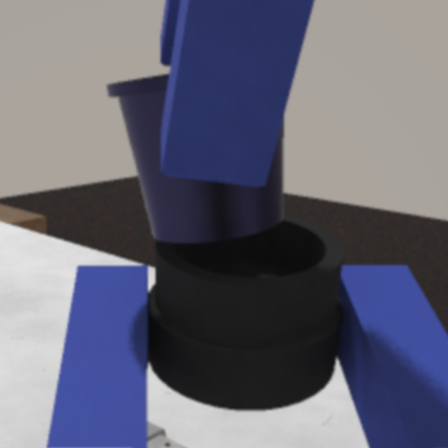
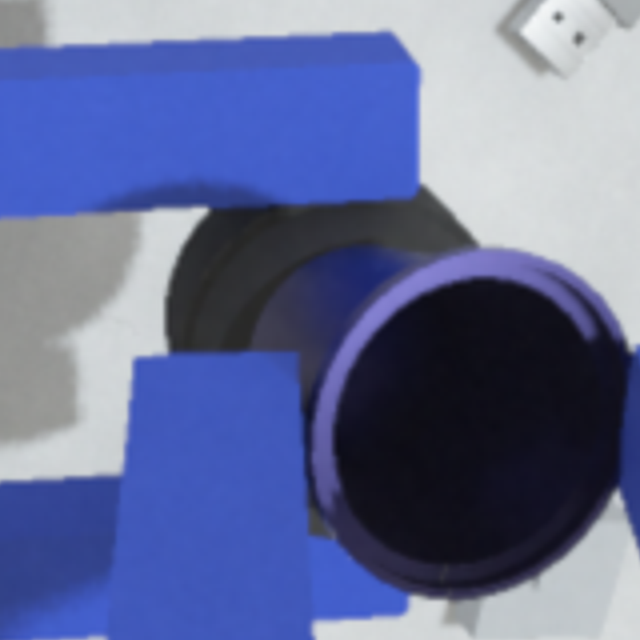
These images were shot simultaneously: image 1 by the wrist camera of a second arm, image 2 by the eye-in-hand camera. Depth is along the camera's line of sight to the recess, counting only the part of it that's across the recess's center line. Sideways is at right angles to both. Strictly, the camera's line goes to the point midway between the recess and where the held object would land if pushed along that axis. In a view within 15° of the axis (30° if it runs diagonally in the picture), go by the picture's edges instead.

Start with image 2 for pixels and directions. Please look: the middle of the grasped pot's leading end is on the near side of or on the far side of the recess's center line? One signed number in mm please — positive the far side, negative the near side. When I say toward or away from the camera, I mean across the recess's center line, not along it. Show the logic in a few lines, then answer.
Image 2: leading end at (357, 362), recess at (370, 396)
Image 1: leading end at (217, 225), recess at (248, 243)
Let g be the gap along the axis, d the offset away from image 2's camera, and s the offset to the right in image 2
s ≈ 0.6 mm
In image 2 it looks -3.5 mm out along the axis: 0.47 g + 0.88 d = -3.5
In image 1 it looks 2.8 mm out along the axis: 0.91 g + 0.24 d + 0.33 s = 2.8
Solving: g = 4.5 mm, d = -6.4 mm
So: -6.4
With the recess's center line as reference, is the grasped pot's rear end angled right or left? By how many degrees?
13° right
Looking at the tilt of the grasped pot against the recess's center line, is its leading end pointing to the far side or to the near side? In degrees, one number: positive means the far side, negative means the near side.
+3
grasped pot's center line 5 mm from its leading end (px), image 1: (213, 196)
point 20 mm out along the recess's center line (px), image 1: (256, 132)
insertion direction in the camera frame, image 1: [0.00, 0.87, 0.50]
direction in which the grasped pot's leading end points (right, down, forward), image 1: [0.15, 0.93, 0.32]
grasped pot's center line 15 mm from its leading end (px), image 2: (424, 399)
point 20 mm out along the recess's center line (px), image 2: (421, 486)
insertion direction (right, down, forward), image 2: [-0.18, -0.46, 0.87]
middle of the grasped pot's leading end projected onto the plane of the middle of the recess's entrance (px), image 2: (347, 344)
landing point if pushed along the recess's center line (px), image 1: (216, 249)
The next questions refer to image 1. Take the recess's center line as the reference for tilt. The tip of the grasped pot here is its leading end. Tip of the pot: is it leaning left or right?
Right.
